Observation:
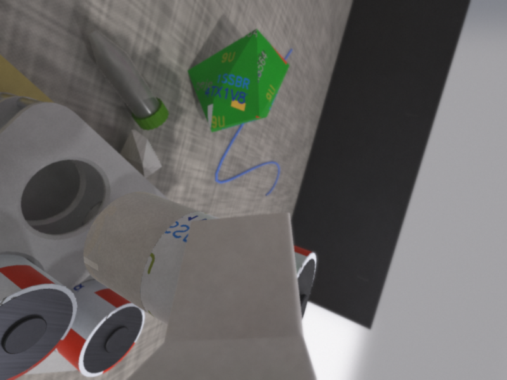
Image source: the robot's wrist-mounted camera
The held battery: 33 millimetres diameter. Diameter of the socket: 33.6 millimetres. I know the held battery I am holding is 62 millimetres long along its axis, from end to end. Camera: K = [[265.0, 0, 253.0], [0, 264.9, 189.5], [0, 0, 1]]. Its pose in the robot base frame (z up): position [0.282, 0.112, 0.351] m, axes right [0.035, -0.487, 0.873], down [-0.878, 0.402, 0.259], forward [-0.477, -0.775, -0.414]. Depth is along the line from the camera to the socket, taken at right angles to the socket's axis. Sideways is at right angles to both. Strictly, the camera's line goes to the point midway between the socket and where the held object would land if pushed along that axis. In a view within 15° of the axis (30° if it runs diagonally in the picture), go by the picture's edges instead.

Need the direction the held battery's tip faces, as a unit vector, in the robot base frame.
[-0.01, 0.00, -1.00]
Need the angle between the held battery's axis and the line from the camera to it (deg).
46
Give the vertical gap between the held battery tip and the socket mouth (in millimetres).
43
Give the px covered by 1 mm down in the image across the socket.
2.5
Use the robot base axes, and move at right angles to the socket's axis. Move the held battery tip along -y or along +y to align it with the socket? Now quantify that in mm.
4 mm -y
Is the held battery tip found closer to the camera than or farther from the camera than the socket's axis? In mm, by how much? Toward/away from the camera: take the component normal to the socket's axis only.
2 mm closer
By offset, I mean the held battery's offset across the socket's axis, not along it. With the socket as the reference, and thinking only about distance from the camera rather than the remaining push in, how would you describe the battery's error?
Closer to the camera than the target
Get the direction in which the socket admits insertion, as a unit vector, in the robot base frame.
[0.00, 0.00, -1.00]
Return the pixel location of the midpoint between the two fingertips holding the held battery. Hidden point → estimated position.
[253, 260]
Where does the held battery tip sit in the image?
[131, 236]
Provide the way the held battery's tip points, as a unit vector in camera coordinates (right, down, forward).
[-0.87, -0.25, 0.42]
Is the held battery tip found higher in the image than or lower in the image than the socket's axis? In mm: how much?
3 mm lower
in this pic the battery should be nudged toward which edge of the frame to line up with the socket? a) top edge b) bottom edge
a
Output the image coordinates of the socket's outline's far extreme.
[100, 213]
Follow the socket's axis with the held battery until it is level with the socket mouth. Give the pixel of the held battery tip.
[60, 202]
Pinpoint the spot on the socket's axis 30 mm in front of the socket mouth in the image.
[116, 220]
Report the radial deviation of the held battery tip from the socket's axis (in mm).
4
